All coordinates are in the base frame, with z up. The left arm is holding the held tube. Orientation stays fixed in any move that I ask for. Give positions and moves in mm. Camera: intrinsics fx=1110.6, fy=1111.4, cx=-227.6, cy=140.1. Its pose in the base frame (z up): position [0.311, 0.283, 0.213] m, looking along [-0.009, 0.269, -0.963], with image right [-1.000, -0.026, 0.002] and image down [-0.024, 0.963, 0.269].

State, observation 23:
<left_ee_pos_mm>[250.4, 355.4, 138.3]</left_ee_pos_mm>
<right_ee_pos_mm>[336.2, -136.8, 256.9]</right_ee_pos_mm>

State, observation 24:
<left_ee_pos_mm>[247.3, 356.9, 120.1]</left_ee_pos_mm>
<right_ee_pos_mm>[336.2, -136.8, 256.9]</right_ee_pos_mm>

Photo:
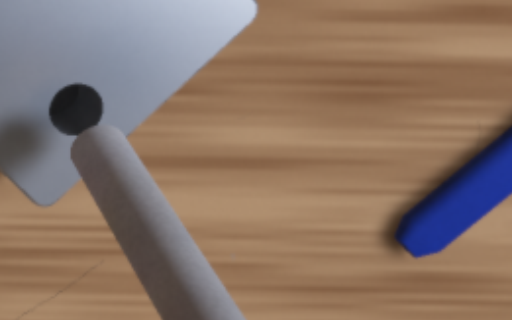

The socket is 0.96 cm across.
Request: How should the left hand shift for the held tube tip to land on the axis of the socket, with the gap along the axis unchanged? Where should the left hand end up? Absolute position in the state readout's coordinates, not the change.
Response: [247.3, 354.0, 120.1]
